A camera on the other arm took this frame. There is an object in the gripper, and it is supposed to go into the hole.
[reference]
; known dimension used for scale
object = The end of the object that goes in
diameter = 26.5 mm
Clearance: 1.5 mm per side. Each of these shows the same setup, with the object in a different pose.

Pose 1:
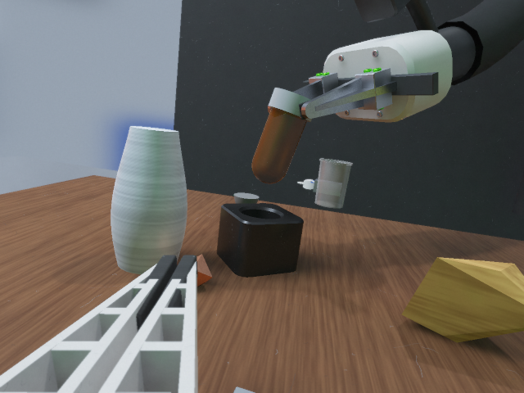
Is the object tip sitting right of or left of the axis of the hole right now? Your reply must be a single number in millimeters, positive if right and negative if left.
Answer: -1
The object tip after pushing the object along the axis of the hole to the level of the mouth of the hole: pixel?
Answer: [260, 210]
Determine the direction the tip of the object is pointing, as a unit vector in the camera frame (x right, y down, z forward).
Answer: [-0.35, 0.92, 0.20]
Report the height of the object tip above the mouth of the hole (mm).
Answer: 22 mm

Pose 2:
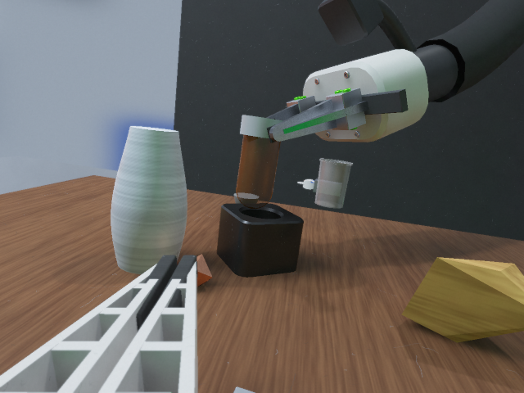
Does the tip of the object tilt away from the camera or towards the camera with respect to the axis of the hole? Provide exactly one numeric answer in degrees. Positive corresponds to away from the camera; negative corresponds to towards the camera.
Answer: -0.6
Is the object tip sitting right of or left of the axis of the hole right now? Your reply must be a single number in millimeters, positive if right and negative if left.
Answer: -7
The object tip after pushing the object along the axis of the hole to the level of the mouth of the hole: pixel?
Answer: [251, 211]
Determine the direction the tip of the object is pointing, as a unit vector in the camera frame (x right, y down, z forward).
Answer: [-0.15, 0.97, 0.20]
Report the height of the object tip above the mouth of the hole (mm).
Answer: 2 mm

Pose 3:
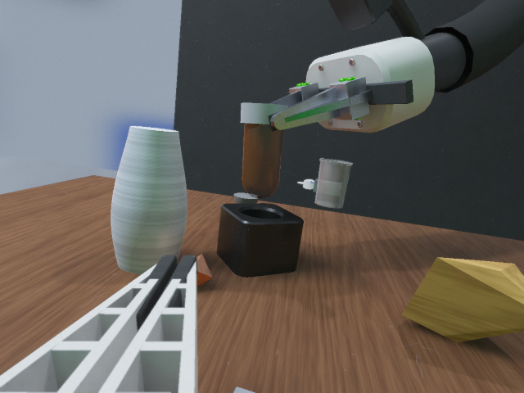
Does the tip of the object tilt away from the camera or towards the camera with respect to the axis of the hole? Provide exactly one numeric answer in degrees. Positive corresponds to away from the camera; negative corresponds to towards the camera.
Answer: +0.7
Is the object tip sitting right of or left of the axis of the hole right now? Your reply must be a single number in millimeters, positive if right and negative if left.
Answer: -3
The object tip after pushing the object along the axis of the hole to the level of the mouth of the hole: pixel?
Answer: [257, 212]
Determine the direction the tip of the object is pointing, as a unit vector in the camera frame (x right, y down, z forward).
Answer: [-0.05, 0.97, 0.22]
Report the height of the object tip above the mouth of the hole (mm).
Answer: 12 mm

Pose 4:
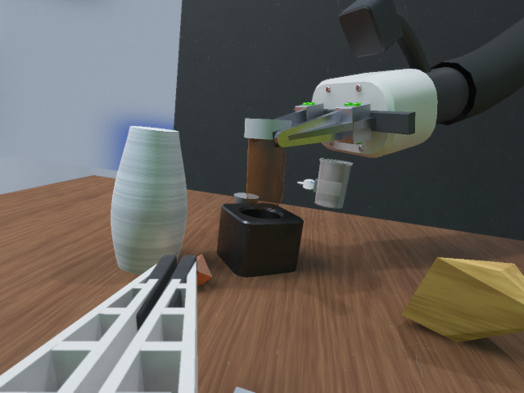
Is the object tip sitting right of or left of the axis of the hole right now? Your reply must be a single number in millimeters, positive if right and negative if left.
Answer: +2
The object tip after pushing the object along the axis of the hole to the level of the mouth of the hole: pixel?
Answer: [263, 213]
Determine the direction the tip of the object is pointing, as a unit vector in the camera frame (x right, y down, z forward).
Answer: [-0.04, 0.98, 0.21]
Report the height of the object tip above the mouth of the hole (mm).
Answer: 2 mm

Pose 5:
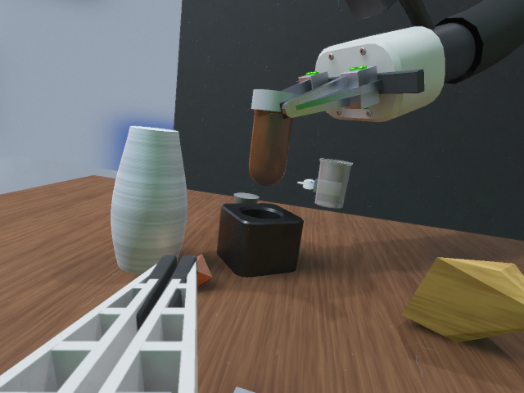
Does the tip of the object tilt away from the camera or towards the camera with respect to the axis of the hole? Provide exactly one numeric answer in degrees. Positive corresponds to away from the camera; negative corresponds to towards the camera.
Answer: 0.0
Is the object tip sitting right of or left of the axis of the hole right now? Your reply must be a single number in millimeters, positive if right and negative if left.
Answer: 0
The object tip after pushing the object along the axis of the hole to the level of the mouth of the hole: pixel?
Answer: [261, 212]
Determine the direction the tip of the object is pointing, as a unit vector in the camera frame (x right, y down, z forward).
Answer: [-0.12, 0.97, 0.21]
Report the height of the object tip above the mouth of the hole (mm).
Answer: 20 mm

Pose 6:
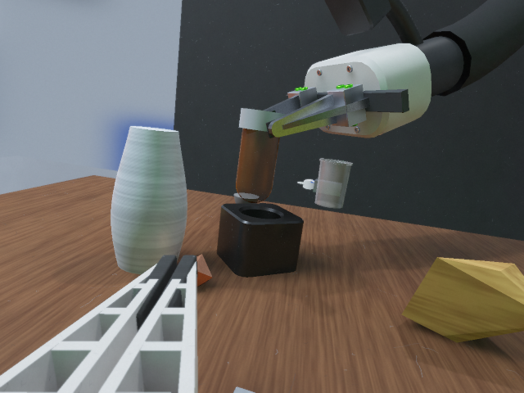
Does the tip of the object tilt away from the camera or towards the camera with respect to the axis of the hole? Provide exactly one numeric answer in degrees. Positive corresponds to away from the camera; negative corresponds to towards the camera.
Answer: 0.0
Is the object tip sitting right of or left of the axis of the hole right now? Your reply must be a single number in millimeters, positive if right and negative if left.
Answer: -8
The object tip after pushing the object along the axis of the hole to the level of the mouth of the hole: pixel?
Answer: [250, 211]
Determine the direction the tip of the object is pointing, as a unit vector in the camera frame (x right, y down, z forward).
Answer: [-0.14, 0.97, 0.21]
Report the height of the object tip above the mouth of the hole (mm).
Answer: 7 mm

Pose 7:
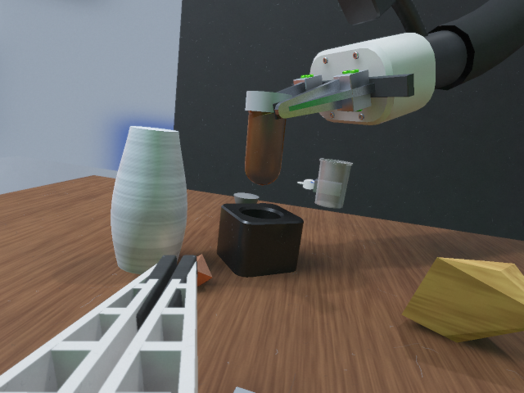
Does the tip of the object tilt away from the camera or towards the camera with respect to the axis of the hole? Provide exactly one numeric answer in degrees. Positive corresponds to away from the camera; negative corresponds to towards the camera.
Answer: +1.1
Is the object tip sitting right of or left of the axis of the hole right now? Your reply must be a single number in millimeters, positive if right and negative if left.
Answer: -3
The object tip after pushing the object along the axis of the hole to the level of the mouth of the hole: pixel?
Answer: [258, 209]
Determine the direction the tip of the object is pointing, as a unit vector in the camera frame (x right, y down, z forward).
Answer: [-0.09, 0.97, 0.23]
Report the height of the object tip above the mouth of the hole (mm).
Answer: 20 mm
